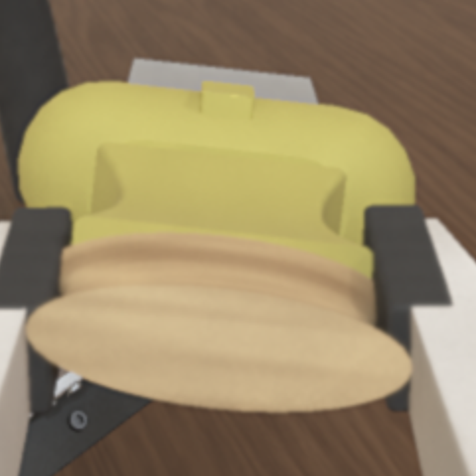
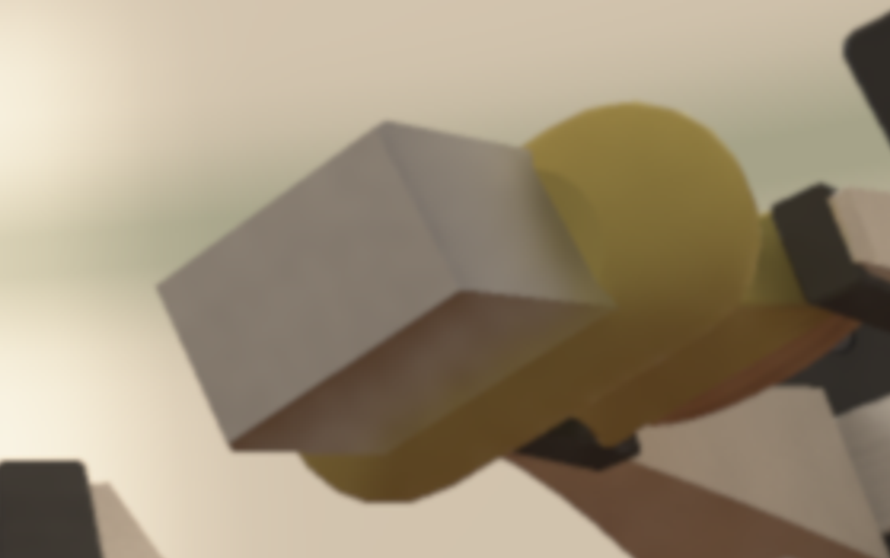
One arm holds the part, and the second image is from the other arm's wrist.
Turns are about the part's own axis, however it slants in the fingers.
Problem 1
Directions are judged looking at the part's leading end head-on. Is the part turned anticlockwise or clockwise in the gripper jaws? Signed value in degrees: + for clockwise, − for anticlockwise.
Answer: -7.0

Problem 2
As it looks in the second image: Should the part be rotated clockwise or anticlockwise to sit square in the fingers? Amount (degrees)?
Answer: Clockwise, 7.0 degrees

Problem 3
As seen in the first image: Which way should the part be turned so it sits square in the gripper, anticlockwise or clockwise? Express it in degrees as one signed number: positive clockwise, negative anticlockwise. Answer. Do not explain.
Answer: -7.0
